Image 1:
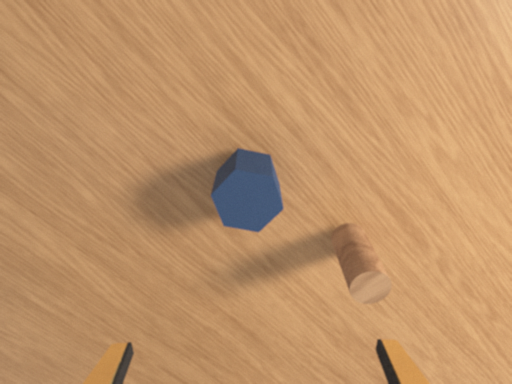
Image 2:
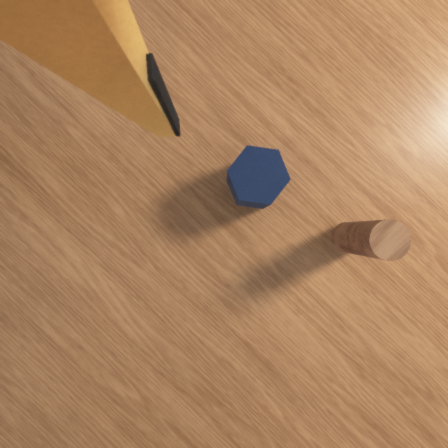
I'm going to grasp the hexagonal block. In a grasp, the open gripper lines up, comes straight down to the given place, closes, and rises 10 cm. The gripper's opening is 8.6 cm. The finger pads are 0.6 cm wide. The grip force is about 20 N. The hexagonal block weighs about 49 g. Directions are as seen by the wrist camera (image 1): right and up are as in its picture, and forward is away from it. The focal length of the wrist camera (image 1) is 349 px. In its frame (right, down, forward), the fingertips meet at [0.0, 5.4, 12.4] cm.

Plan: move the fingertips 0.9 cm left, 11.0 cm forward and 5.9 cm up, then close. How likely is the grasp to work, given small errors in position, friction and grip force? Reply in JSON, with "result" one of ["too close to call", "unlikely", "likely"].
{"result": "likely"}

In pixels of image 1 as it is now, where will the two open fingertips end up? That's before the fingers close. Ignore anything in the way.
[178, 185] and [306, 184]
